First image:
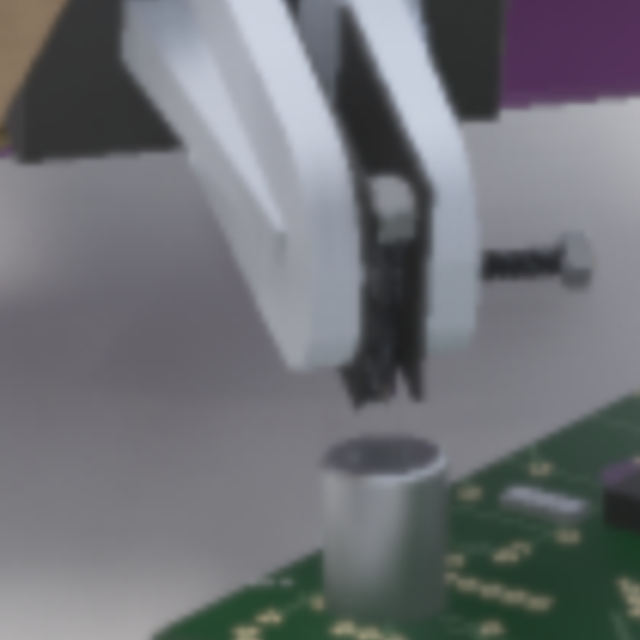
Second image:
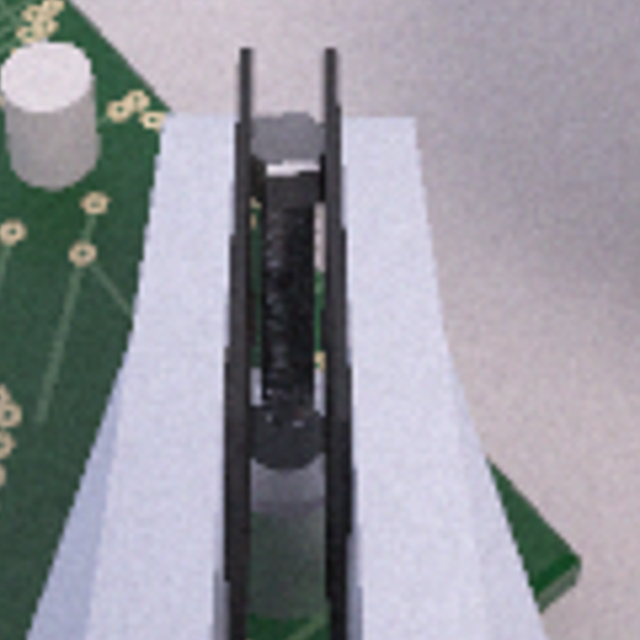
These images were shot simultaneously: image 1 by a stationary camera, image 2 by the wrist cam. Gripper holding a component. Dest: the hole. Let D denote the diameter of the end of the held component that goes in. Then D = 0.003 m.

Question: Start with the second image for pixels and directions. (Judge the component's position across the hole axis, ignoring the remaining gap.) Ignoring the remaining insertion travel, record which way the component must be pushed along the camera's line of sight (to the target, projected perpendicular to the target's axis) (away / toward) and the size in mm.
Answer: Away, 1.2 mm
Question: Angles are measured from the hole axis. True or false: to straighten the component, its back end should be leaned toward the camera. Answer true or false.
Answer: true
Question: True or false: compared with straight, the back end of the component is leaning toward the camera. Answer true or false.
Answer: false
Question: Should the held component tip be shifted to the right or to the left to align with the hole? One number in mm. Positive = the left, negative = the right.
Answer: 0.2
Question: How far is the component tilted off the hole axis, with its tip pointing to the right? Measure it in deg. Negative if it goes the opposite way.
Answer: 0.2
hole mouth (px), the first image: (383, 455)
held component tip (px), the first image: (375, 395)
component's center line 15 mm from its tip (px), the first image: (384, 218)
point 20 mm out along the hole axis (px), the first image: (377, 190)
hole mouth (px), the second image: (284, 432)
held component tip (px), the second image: (287, 407)
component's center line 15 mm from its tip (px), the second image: (287, 172)
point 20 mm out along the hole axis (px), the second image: (284, 200)
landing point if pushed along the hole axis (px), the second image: (287, 452)
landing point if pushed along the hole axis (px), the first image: (376, 450)
